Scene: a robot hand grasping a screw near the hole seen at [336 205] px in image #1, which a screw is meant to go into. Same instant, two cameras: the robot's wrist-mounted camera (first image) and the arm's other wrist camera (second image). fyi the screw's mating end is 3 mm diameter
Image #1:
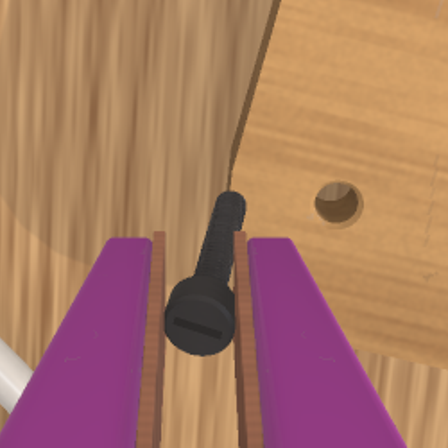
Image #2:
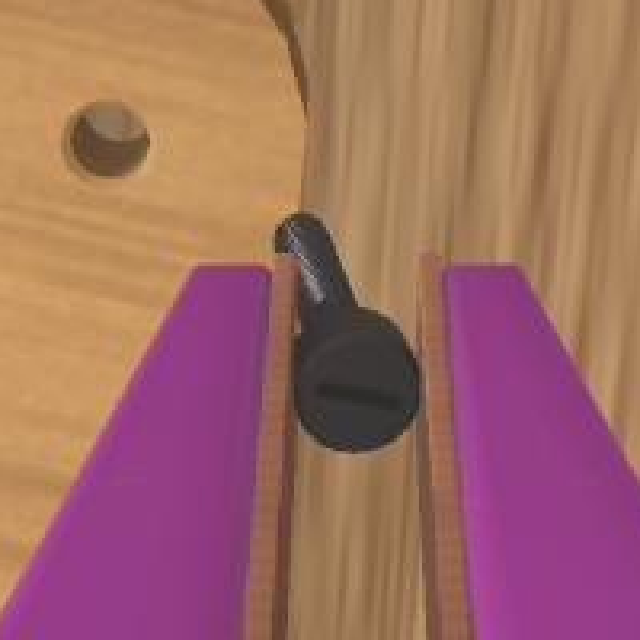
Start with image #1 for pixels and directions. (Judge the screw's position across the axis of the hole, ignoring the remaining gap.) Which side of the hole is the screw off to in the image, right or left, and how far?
Left, 9.9 mm
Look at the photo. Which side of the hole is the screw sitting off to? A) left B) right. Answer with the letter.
A
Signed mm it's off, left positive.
9.9 mm
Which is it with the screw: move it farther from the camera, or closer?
Move it farther from the camera, 4.6 mm.
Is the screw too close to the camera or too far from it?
Too close
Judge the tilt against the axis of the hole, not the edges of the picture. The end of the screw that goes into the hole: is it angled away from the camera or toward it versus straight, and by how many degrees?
Toward the camera, 4°
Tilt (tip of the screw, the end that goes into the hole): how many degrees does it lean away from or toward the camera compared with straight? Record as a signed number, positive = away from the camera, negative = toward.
-4°
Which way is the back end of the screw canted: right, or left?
It's canted left.
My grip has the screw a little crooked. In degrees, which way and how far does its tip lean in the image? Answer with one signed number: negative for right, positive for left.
-10°
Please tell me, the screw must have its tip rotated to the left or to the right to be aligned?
To the left.
